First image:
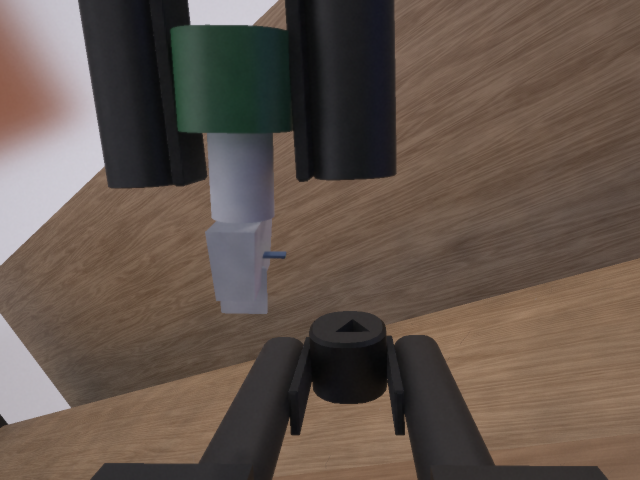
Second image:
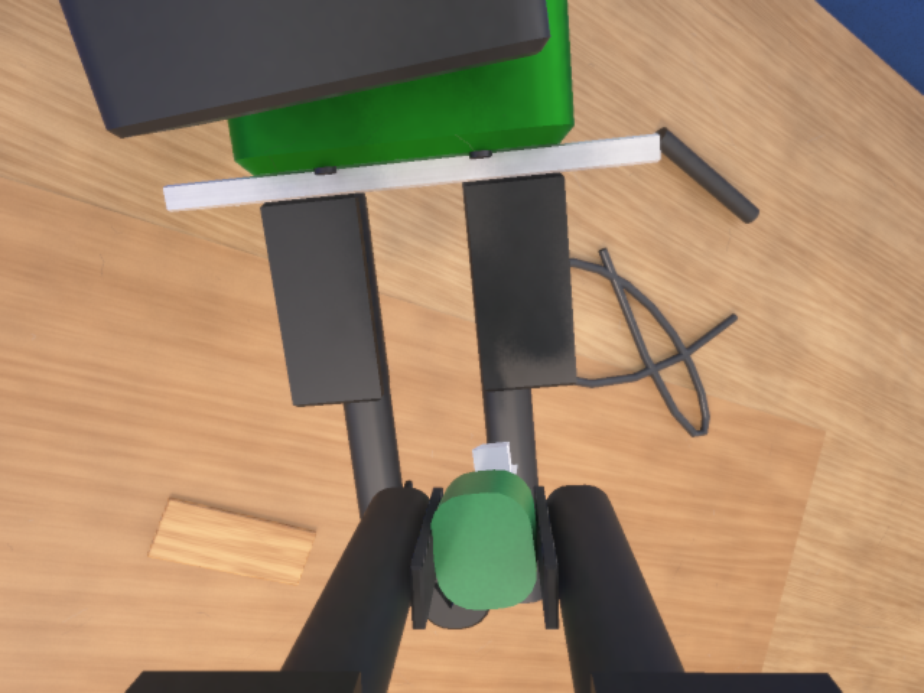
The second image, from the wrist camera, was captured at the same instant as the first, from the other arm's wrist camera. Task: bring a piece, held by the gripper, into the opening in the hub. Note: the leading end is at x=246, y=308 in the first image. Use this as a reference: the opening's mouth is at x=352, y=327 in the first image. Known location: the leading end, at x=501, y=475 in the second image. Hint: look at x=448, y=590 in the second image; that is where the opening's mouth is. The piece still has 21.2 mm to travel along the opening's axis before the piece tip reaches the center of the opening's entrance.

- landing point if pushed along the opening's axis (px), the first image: x=257, y=416
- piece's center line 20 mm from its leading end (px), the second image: x=494, y=505
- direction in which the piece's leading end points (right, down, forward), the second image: [0.13, -0.11, 0.99]
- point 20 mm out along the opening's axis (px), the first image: x=349, y=251

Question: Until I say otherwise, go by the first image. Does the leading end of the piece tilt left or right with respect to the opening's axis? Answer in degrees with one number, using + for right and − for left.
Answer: -3.6

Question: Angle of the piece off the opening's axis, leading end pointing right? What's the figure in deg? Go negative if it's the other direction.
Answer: -3.6
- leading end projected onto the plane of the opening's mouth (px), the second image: x=502, y=450
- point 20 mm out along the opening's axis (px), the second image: x=441, y=631
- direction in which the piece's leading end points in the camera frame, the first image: [-0.01, 0.96, 0.28]

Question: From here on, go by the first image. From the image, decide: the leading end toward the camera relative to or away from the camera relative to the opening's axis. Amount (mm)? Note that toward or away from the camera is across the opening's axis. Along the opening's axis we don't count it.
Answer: toward, 33.9 mm
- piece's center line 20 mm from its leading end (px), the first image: x=242, y=191

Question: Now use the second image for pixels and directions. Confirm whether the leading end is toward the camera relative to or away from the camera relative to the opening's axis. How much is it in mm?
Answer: toward, 38.9 mm

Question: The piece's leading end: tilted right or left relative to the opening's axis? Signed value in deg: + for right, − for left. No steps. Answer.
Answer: 3.8
